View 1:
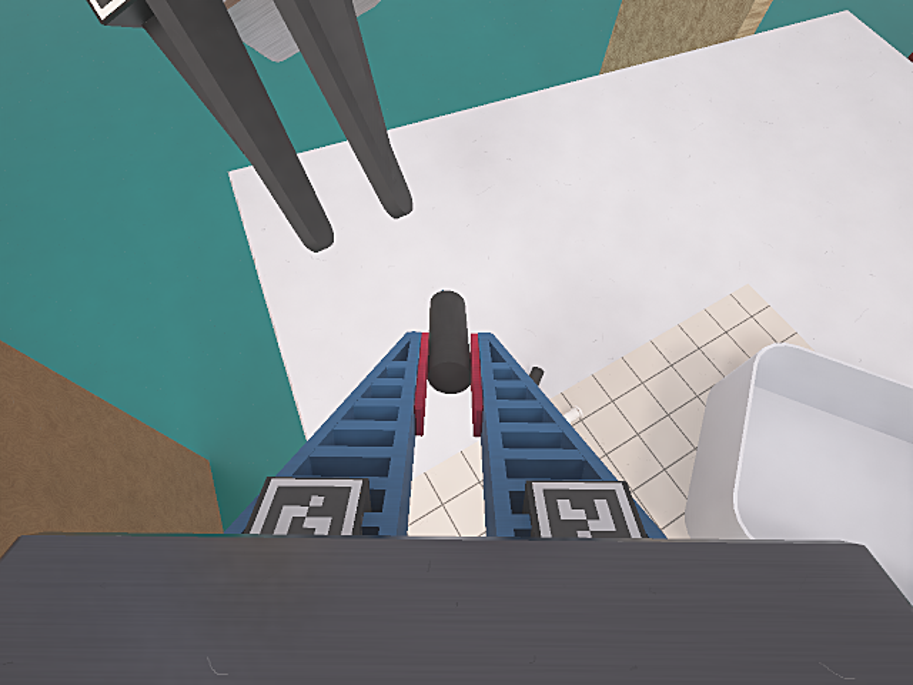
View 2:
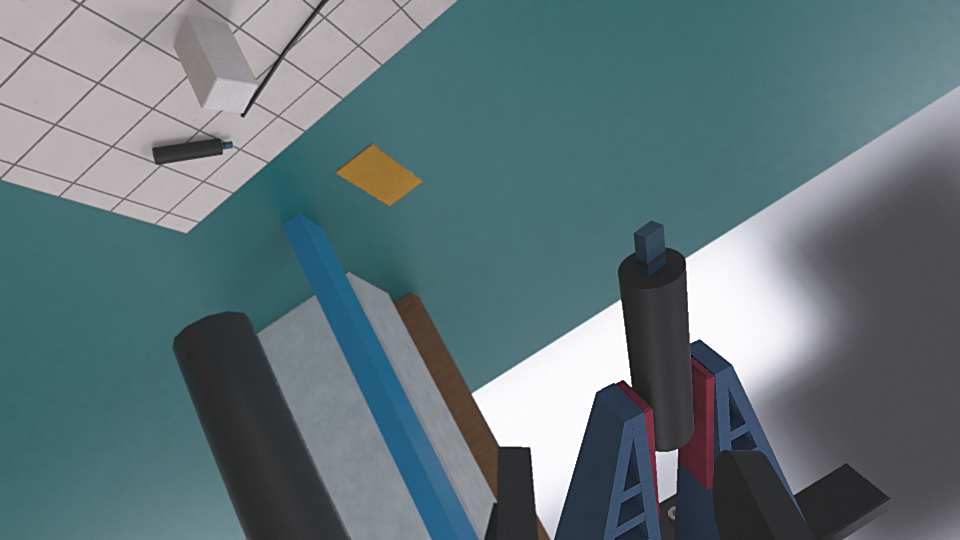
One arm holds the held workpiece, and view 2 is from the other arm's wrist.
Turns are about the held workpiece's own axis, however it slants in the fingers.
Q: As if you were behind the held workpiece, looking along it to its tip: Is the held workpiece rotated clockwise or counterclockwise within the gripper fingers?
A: Clockwise
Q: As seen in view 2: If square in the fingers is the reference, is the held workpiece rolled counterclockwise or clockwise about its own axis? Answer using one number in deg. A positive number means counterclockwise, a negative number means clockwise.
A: 13.2
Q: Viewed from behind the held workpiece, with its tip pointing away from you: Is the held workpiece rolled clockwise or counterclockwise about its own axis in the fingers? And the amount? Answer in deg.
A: Clockwise, 13.2°
